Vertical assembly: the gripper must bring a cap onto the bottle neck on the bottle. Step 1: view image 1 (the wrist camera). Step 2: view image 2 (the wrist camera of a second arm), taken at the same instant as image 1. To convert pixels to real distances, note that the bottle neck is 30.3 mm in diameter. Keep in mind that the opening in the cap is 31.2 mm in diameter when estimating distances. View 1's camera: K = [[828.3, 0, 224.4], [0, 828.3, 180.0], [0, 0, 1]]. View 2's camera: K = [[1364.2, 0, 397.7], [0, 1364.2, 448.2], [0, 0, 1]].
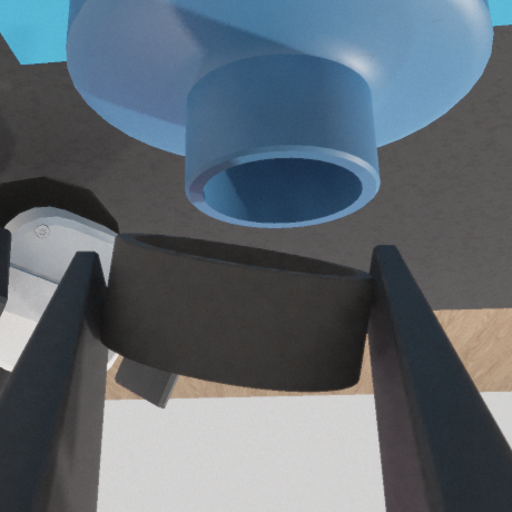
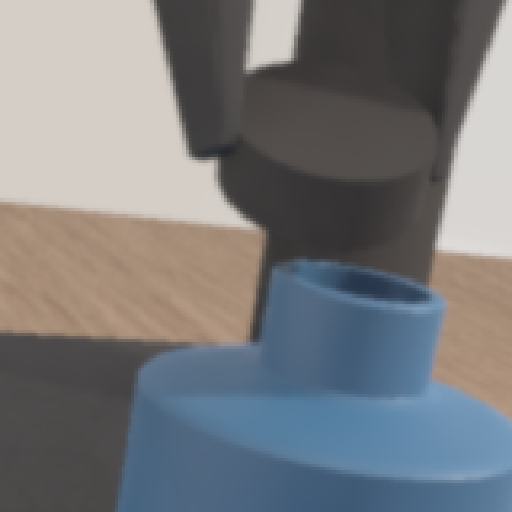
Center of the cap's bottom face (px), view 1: (245, 254)
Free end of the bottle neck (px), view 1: (282, 193)
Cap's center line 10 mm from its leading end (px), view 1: (233, 326)
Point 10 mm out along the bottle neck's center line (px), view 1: (284, 253)
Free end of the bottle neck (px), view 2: (360, 283)
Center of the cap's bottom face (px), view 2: (319, 187)
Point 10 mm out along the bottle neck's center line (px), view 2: (372, 225)
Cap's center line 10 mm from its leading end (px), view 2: (329, 137)
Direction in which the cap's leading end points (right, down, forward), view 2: [-0.21, 0.70, 0.68]
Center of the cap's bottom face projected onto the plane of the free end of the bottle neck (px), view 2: (304, 265)
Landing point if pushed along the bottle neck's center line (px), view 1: (243, 164)
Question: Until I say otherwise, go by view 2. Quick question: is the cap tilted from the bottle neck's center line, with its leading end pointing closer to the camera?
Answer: No
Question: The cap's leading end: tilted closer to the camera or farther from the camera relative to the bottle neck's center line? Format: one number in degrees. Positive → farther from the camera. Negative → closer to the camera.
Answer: +26
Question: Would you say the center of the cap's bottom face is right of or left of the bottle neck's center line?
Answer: Left
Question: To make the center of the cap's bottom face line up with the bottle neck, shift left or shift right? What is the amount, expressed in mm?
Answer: 10.1 mm right
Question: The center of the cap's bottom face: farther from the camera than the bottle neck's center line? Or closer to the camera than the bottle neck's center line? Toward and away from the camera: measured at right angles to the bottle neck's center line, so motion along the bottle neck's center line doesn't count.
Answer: Farther
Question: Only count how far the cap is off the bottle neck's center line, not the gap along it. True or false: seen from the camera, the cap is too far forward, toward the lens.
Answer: False
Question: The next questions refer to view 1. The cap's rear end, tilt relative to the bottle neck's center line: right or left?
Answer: Left
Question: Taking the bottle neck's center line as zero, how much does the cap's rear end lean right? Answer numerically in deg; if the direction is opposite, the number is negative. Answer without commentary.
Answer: -11
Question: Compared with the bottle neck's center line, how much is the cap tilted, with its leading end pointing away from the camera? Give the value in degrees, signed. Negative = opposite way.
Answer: -24
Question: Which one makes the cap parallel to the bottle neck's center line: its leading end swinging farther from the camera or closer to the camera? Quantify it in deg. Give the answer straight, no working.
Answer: 24 degrees farther
